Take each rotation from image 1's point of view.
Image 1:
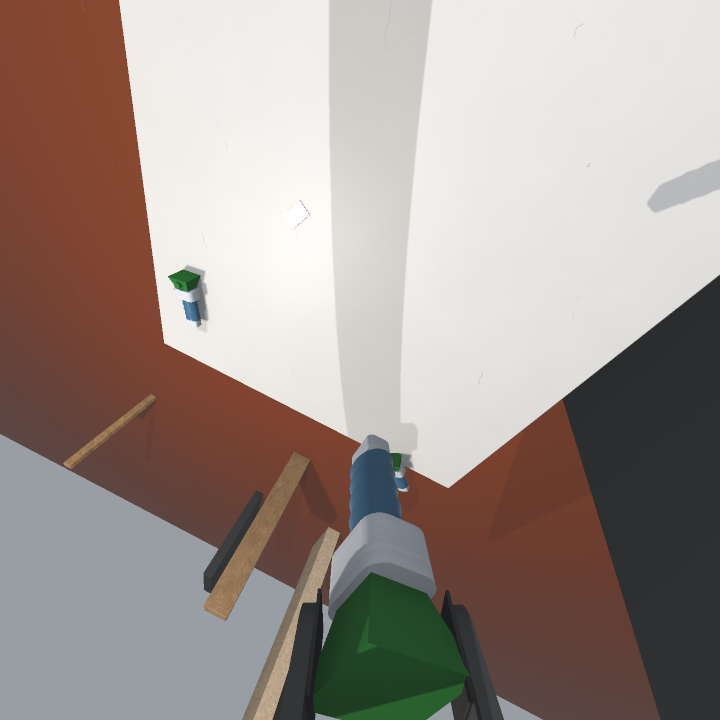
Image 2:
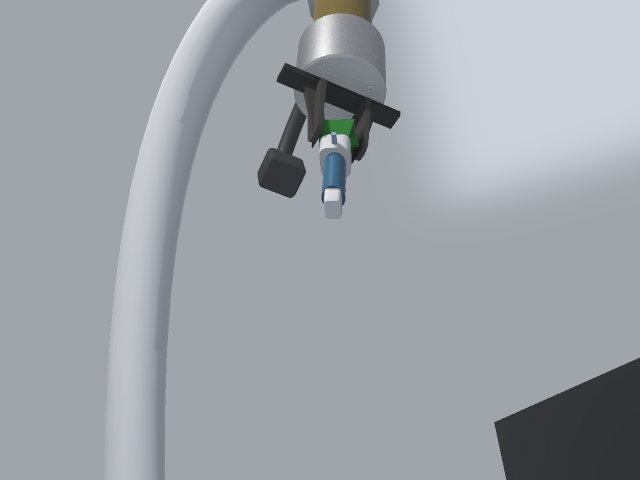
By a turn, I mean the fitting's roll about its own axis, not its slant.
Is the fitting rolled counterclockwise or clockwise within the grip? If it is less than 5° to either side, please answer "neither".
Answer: clockwise
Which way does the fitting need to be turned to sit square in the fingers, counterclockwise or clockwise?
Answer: counterclockwise
